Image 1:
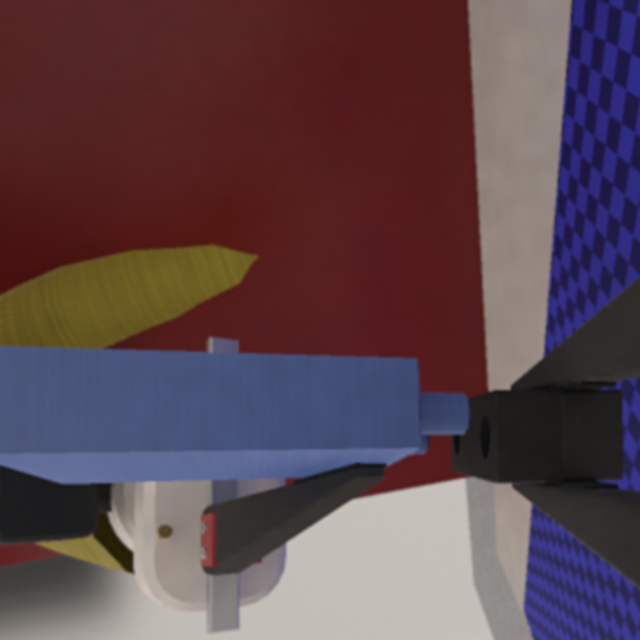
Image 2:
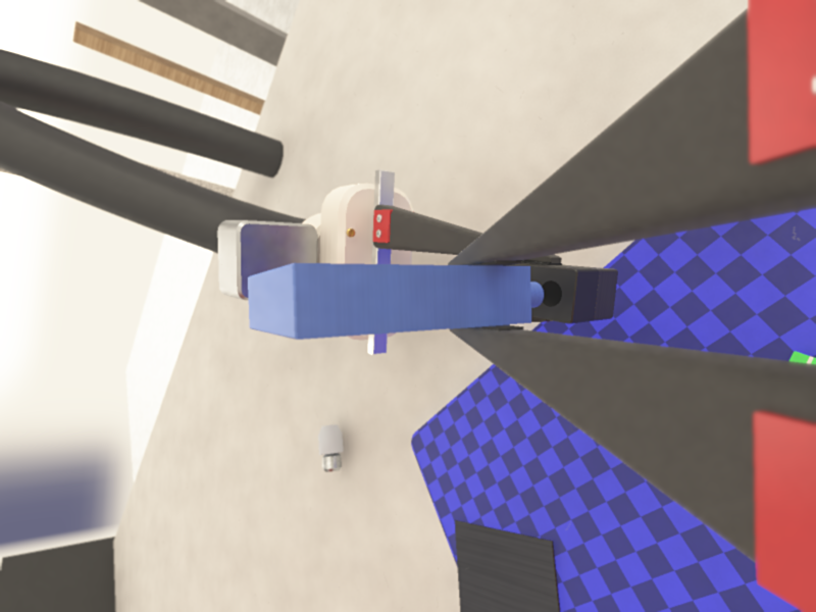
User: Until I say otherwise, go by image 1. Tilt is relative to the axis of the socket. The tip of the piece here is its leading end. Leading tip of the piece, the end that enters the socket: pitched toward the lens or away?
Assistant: Away
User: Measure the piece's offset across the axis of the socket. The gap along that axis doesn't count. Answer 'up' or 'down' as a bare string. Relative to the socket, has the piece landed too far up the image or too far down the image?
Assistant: up
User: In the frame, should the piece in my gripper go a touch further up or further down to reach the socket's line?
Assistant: down
